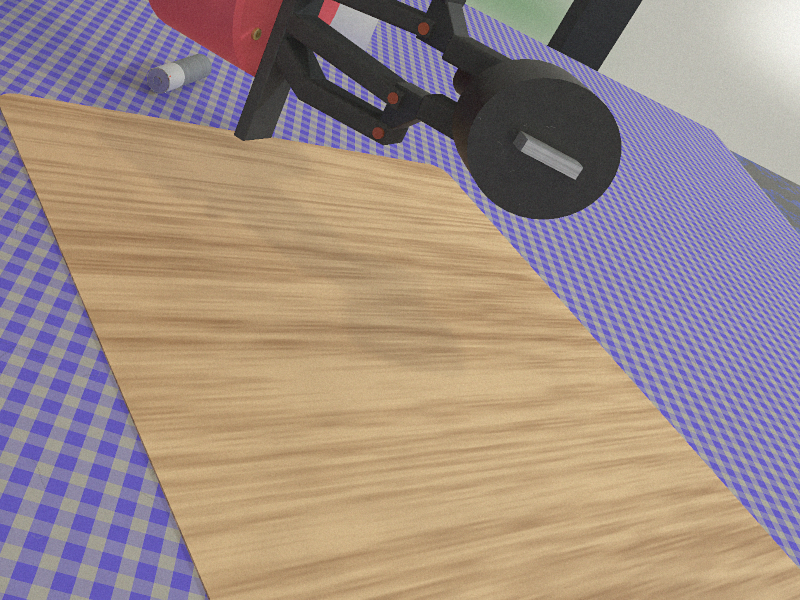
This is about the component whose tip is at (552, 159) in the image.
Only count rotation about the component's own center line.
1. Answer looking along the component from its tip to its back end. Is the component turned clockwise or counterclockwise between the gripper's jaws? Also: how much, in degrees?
clockwise, 6°

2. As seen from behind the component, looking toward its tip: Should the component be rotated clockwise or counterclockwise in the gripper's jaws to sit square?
clockwise

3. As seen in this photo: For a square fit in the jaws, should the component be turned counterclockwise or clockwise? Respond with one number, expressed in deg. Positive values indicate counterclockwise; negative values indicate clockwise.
+6
